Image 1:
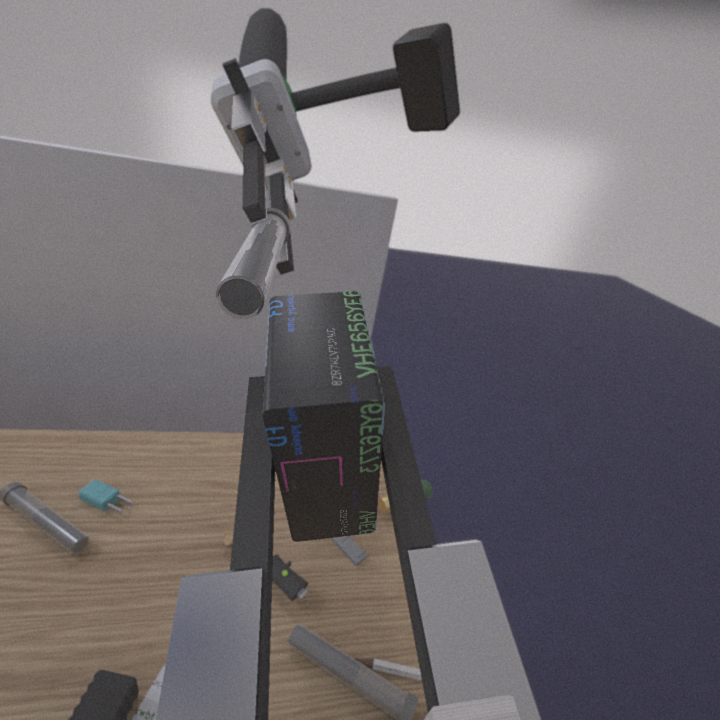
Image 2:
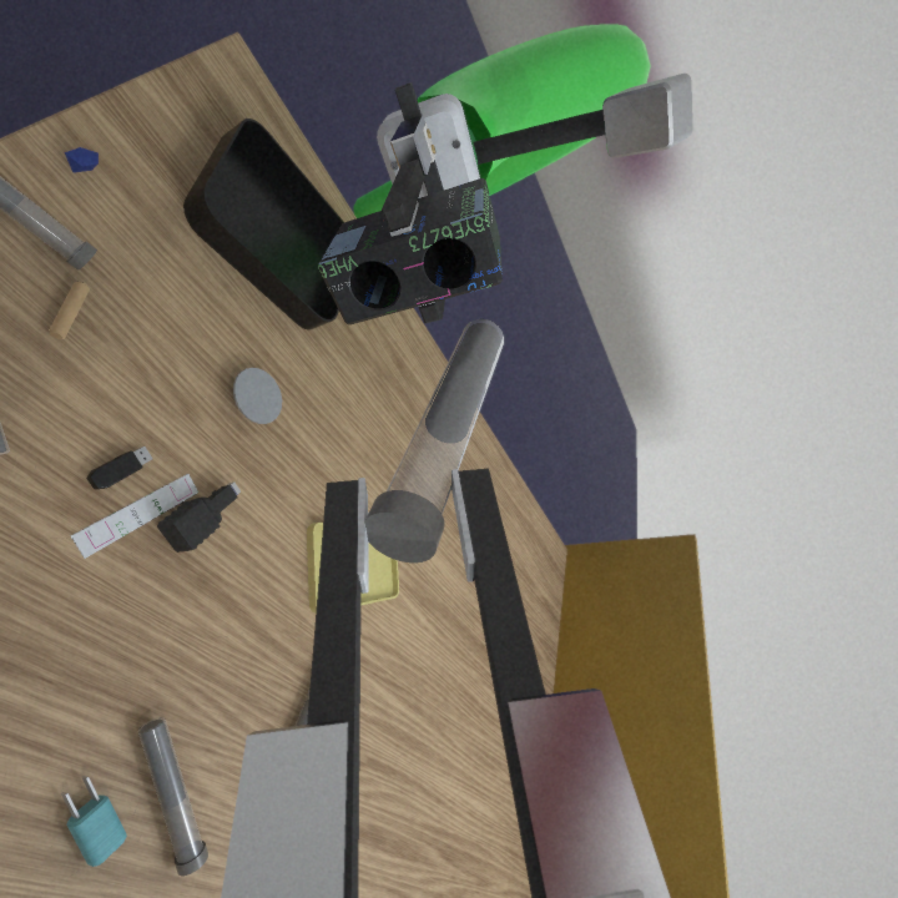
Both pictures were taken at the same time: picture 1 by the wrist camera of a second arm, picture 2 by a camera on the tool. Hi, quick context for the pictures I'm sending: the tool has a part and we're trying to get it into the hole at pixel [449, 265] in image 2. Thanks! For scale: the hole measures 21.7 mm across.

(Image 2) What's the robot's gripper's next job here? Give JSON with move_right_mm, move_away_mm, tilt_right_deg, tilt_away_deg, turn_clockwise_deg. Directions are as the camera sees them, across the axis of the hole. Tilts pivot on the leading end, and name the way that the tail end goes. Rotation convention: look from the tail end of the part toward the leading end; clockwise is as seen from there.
{"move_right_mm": -16.3, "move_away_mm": -24.0, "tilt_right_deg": 12, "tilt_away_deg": -1, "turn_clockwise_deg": 0}
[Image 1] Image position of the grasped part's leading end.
(239, 299)
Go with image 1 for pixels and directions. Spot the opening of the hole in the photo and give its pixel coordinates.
(317, 335)
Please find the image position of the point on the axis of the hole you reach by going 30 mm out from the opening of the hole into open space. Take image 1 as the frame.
(314, 290)
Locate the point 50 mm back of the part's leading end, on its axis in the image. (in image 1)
(258, 257)
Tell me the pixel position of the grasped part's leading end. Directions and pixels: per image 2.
(483, 336)
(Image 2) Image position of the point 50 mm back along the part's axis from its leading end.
(454, 407)
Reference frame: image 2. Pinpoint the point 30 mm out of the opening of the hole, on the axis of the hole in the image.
(445, 297)
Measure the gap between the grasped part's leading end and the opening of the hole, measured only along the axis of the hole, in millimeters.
16 mm
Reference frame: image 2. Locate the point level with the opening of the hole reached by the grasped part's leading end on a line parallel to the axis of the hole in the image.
(483, 318)
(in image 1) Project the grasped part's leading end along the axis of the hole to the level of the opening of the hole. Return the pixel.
(236, 324)
